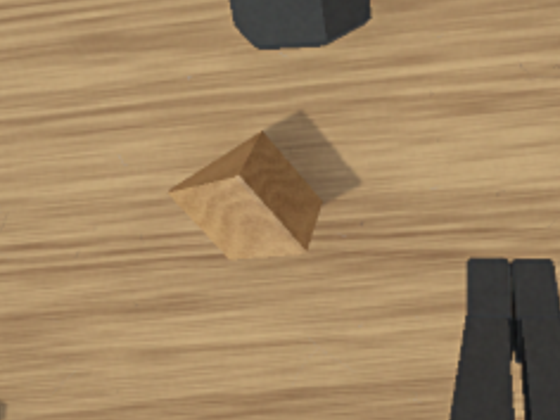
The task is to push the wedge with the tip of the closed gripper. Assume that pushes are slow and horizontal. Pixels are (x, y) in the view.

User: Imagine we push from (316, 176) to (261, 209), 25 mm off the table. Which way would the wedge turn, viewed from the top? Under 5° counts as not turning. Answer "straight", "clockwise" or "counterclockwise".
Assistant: straight
